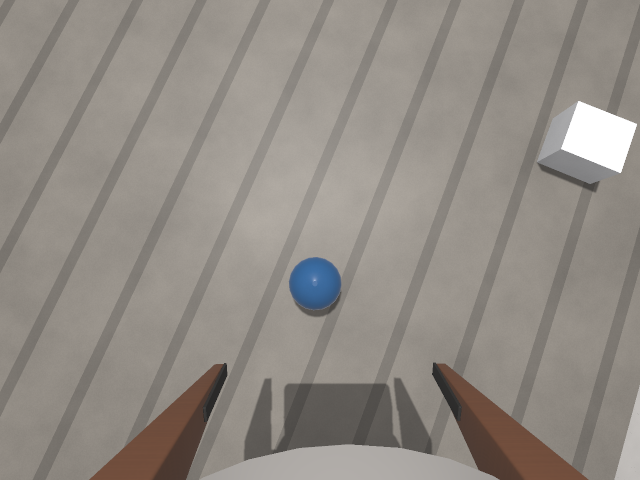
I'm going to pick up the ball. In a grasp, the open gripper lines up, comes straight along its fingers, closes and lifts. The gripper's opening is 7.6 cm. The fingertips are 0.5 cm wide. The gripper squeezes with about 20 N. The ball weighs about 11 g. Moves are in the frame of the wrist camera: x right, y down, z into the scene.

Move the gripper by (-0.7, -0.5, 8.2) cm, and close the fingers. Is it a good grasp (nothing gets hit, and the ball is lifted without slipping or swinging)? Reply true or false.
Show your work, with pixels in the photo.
Open fingertips: (254, 308) and (375, 308)
Their height above the table: 1.5 cm
Way in: clear.
The fingers overlap it by 0.7 cm from their tips.
They meet a corner or a slope.
That's too steep for friction to hold.
Answer: false

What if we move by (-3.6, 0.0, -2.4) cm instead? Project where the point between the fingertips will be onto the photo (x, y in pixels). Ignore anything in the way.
(212, 400)

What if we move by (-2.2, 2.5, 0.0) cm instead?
(271, 434)
